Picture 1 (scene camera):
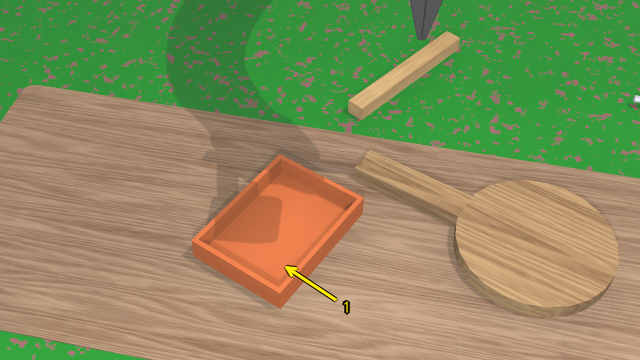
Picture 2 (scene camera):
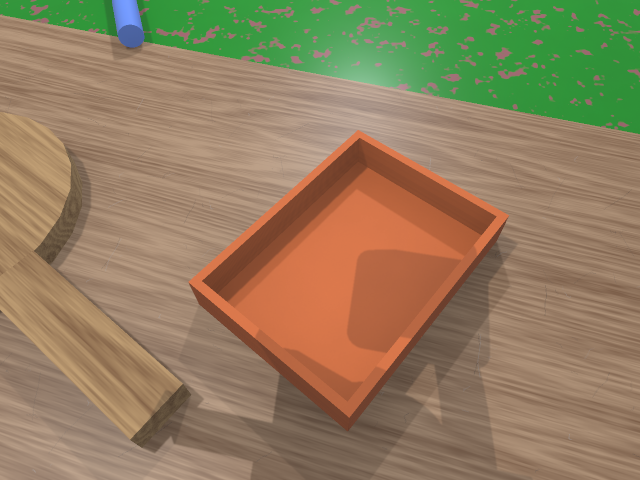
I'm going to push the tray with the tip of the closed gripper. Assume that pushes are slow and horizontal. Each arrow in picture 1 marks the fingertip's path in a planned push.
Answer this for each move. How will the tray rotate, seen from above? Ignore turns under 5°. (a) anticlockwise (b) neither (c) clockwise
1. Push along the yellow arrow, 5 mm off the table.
c
